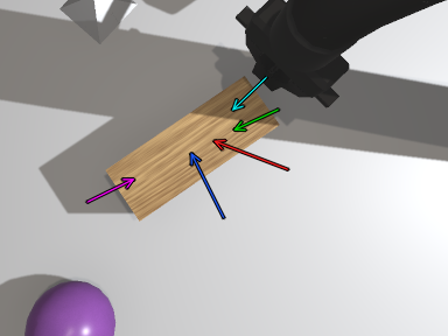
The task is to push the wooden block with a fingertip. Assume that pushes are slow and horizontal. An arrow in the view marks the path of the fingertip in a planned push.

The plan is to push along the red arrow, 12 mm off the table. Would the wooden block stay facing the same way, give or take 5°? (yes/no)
no

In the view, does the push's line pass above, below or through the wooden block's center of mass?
Above it

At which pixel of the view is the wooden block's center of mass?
(190, 150)

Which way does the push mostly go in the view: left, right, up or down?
left

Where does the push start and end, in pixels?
From (287, 169) to (215, 141)
